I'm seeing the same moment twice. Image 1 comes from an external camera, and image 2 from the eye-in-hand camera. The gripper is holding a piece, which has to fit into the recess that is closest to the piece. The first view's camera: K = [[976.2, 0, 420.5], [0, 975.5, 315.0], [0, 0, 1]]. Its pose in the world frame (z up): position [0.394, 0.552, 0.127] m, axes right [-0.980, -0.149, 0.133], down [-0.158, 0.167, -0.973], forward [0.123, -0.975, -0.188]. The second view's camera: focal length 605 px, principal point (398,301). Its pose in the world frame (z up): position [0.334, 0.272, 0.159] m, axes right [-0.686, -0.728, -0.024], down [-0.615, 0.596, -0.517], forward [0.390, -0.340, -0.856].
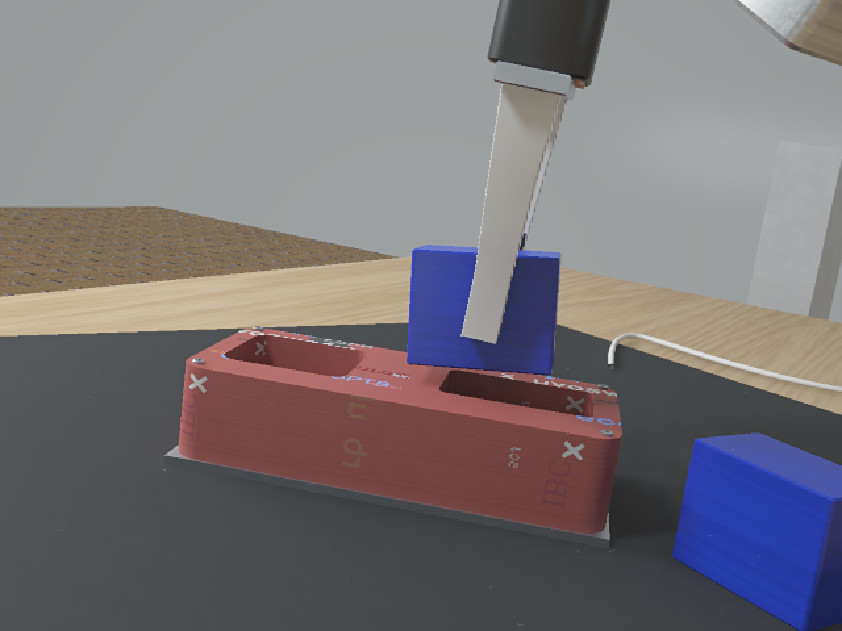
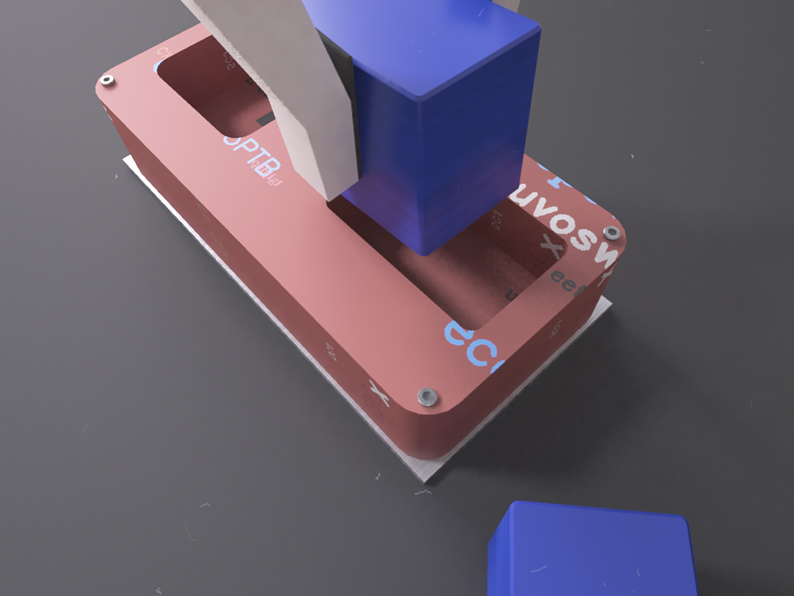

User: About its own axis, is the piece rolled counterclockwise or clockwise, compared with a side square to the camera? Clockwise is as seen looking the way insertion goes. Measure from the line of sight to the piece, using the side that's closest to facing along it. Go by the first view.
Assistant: clockwise

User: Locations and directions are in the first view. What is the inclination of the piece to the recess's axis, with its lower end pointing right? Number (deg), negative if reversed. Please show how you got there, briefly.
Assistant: Lower end at (482,362)
10 mm back along its center line: (484,335)
If it were straight, that would be at (486,336)
The difference has a component of 2.4 px left
At about 2.73 px/mm, that's 2.4 / 2.73 = 0.9 mm
Its top leans asin(0.9 / 10) = 5° that way, so its lower end points right
Final answer: 5

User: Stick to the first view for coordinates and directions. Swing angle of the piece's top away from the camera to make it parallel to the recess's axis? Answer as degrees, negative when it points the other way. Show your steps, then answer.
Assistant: If it were straight, the piece would be seen about 77° from end-on
It's seen about 80° from end-on
Its top leans 80 - 77 = 3° away from the camera, so its lower end points toward the camera
Final answer: -3
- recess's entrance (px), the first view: (518,392)
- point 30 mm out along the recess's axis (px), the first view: (530,313)
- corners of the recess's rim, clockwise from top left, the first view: (451,368), (592,392), (593,418), (437,391)
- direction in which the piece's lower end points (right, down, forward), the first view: [-0.05, 0.99, 0.13]
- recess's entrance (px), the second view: (443,223)
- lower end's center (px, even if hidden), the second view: (400,170)
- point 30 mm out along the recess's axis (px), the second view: (448,135)
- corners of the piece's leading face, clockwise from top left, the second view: (291,154), (381,101), (518,187), (423,257)
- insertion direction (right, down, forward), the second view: [0.02, 0.52, 0.86]
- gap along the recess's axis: 9.2 mm
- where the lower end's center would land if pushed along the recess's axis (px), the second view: (400,194)
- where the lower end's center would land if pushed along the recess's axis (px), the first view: (478,386)
